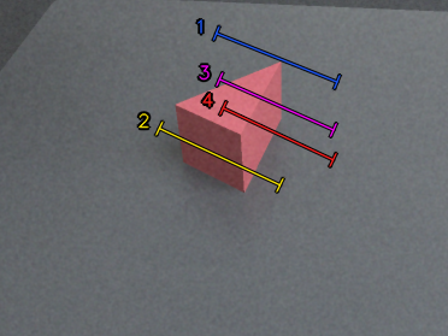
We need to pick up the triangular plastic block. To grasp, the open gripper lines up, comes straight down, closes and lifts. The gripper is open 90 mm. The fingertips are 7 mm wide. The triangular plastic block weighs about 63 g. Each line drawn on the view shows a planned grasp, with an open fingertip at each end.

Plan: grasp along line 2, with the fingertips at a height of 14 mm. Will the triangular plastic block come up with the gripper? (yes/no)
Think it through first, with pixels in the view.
Open fingertips: [159, 128] and [279, 185]
Way in: clear.
The fingers overlap it by 29 mm from their tips.
Width at the pads: 46 mm
Once gripped, the pads press on it head-on.
Weight: about 63 g
Center of mass: [235, 128], 19 mm horizontally from the middle of where it's gripped
The pads can hold that.
Answer: yes
